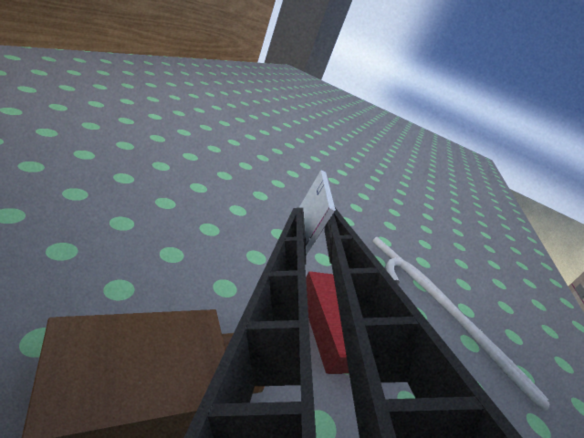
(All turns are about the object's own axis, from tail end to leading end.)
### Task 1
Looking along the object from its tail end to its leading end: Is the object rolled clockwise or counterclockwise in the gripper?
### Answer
clockwise
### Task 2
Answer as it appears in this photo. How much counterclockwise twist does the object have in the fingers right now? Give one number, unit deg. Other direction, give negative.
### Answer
-29
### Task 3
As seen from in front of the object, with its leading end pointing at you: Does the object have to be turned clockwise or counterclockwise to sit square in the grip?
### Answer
clockwise
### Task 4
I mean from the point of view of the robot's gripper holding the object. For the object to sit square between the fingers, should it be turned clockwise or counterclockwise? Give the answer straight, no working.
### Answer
counterclockwise
